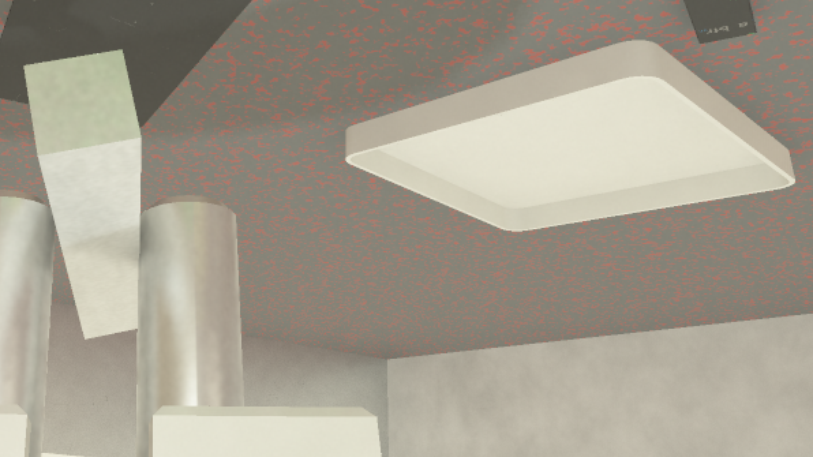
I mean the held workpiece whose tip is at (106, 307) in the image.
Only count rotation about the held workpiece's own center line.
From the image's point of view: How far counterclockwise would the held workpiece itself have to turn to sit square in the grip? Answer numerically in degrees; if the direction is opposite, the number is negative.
-12
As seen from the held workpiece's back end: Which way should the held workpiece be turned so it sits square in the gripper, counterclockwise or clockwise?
Clockwise
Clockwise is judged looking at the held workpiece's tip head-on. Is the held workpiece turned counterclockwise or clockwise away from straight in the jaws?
Clockwise
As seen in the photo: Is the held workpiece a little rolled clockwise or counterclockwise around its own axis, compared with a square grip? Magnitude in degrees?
12° counterclockwise
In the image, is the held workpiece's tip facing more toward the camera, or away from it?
Away
